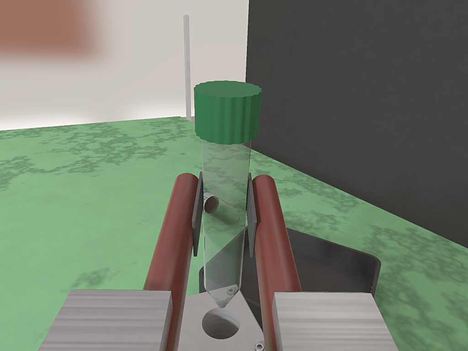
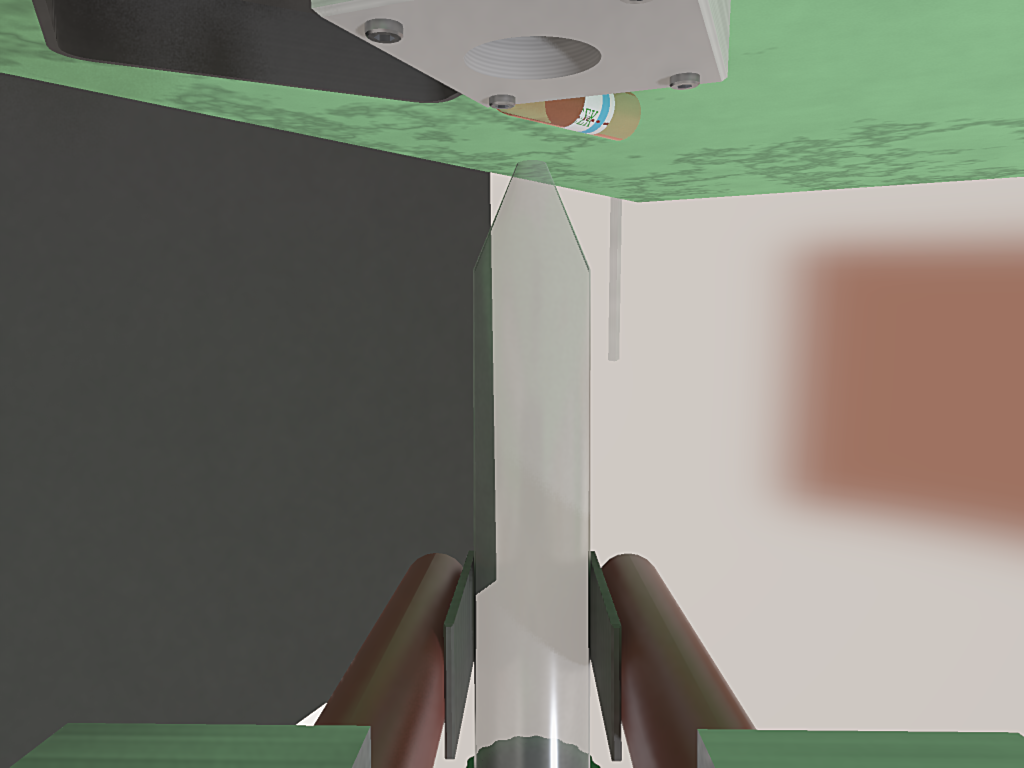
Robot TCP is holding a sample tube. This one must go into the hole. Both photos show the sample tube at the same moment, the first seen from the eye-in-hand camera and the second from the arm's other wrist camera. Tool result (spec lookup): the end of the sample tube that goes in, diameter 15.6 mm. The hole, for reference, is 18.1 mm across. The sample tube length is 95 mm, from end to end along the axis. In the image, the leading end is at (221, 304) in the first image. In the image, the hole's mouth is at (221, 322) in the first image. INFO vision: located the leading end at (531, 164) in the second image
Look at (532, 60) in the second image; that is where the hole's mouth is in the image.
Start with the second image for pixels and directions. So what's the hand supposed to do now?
Tilt the sample tube's rear end 8° further from the camera, pivoting on its leading end. Move the sample tube 2 mm further from the camera. Then slide it straight in.
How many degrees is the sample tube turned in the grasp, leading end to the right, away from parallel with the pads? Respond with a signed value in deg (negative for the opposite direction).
0
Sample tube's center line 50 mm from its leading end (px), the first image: (224, 214)
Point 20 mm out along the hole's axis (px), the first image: (221, 288)
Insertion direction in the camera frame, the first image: [-0.03, 0.93, 0.37]
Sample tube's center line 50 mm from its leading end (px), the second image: (531, 541)
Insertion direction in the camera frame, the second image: [-0.01, -0.99, -0.17]
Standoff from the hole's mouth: 14 mm
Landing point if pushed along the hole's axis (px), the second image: (530, 54)
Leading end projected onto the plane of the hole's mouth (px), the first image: (221, 326)
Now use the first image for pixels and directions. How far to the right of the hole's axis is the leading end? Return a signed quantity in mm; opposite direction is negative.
0
